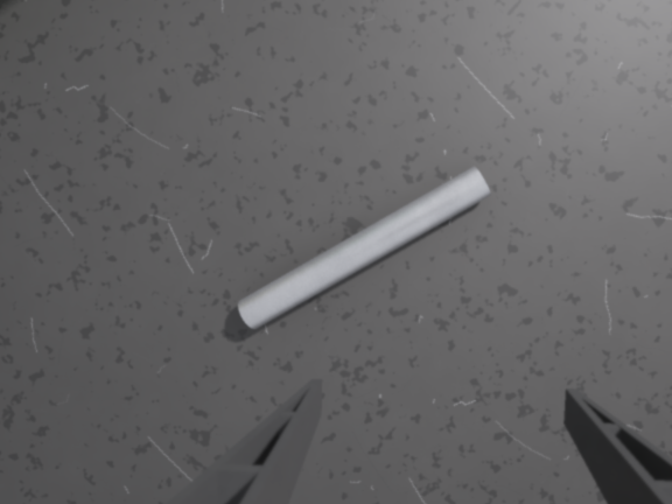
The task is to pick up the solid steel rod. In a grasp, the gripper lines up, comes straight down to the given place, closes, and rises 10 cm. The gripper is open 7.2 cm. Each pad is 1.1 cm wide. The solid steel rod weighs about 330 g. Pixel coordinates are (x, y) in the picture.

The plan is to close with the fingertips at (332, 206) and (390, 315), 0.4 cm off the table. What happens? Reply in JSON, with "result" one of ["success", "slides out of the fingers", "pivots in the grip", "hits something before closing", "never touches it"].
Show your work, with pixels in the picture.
Way in: clear.
The fingers overlap it by 1.5 cm from their tips.
Width at the pads: 1.8 cm
Once gripped, the pads press on it head-on.
Weight: about 330 g
Center of mass: (364, 248), 0.6 cm horizontally from the middle of where it's gripped
The pads can hold that.
Answer: {"result": "success"}
